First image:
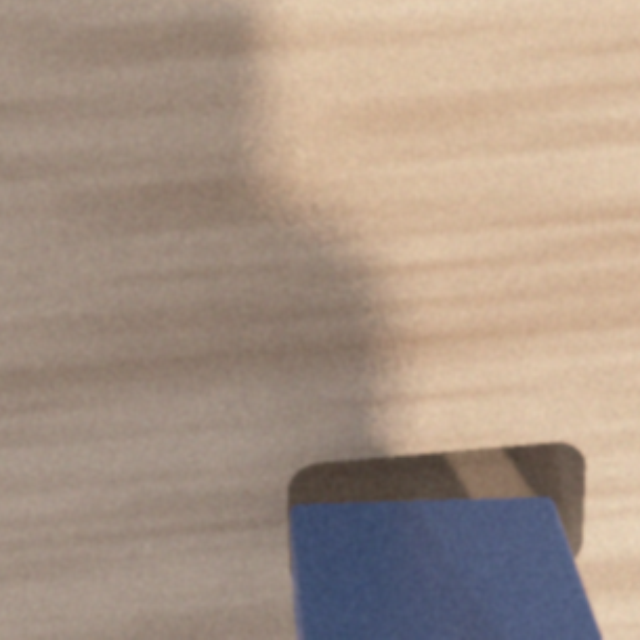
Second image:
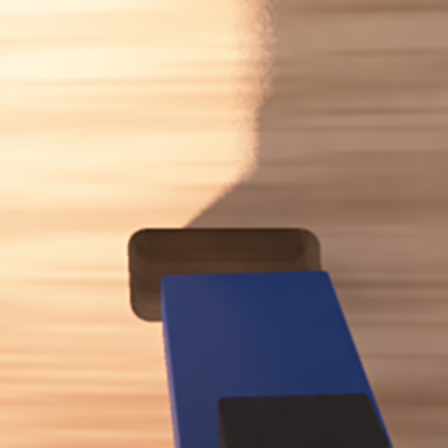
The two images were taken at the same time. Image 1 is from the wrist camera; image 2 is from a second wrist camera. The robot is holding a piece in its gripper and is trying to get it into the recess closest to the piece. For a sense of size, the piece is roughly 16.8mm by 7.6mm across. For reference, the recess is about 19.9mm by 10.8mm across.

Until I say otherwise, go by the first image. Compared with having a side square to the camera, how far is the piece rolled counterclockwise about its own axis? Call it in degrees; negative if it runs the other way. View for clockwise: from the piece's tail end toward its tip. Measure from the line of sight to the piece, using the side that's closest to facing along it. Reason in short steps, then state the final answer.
Across its tip, its midline runs from (301, 548) to (540, 541)
Square to the camera, that would run from (303, 566) to (538, 522)
So it's rolled about 10° clockwise
Answer: -10

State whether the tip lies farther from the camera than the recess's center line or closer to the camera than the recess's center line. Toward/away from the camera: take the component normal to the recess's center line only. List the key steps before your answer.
The first image: tip at (420, 544), recess at (437, 518)
The second image: tip at (243, 300), recess at (223, 276)
Let g be the gap along the axis, d the offset away from the first image's camera, and s the offset to the right in the first image
s ≈ -1.5 mm
In the first image it looks 1.2 mm out along the axis: 0.7 g + 0.71 d + 0.01 s = 1.2
In the second image it looks 2.4 mm out along the axis: 0.54 g - 0.83 d + 0.14 s = 2.4
Solving: g = 3.0 mm, d = -1.2 mm
Answer: Closer

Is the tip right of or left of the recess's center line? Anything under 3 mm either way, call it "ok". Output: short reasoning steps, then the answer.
Tip at (420, 544), recess at (437, 518)
Gap along the axis ≈ 3.0 mm
Pushed straight in, it lands at (410, 510)
Its miss has a component of 23.1 px left
Scale that way ≈ 15.05 px/mm
Offset = 23.1 / 15.05 = 1.5 mm
Answer: ok

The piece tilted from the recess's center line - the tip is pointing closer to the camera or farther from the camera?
Farther

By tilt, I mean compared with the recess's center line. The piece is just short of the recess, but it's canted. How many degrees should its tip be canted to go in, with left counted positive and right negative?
+3°

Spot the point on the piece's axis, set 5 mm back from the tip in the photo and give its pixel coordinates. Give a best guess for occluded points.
(433, 601)

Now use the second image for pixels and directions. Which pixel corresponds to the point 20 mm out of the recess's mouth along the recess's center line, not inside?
(239, 416)

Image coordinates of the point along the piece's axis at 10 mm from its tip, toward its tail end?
(261, 376)

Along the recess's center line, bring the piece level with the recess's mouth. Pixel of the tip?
(241, 283)
